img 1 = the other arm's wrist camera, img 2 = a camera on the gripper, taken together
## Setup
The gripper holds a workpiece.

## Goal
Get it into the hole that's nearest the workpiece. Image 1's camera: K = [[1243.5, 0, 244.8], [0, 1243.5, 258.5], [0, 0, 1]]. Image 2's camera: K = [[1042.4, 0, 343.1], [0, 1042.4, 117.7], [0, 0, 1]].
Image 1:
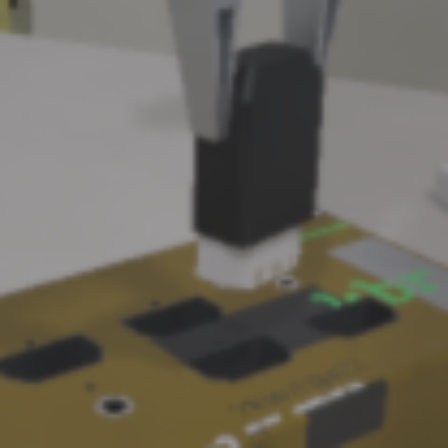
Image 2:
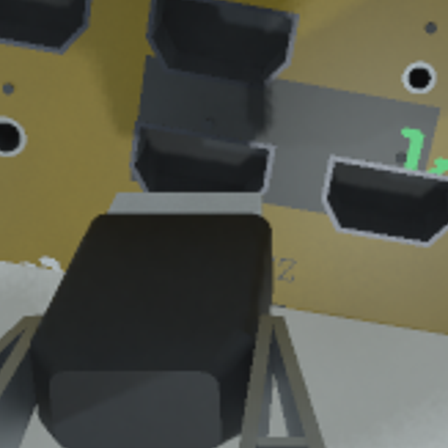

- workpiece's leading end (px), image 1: (252,269)
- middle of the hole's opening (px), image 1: (243,358)
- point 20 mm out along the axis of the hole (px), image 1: (247,279)
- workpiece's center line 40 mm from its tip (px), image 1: (260,93)
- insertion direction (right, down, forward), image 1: [-0.04, 0.91, 0.41]
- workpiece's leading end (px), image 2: (192,226)
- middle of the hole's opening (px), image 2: (200,170)
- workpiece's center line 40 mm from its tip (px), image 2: (148,369)
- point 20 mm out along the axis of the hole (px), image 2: (184,219)
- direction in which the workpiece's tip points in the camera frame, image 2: [0.00, -0.35, 0.94]
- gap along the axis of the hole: 22 mm
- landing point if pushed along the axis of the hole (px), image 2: (208,171)
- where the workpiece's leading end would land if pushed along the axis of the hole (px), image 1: (248,356)
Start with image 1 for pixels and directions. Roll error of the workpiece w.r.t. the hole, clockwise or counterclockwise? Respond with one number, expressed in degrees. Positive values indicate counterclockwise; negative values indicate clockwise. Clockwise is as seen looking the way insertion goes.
11
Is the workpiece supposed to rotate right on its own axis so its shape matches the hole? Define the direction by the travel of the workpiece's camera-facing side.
no
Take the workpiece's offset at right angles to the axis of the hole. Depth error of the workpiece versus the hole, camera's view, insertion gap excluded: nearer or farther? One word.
farther
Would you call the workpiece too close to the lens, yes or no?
No
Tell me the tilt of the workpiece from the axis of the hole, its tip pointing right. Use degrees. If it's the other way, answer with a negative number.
0
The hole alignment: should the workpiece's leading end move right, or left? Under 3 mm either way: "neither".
neither
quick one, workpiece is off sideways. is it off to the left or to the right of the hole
to the right
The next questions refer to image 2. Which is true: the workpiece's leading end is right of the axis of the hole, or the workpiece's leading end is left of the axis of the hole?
right
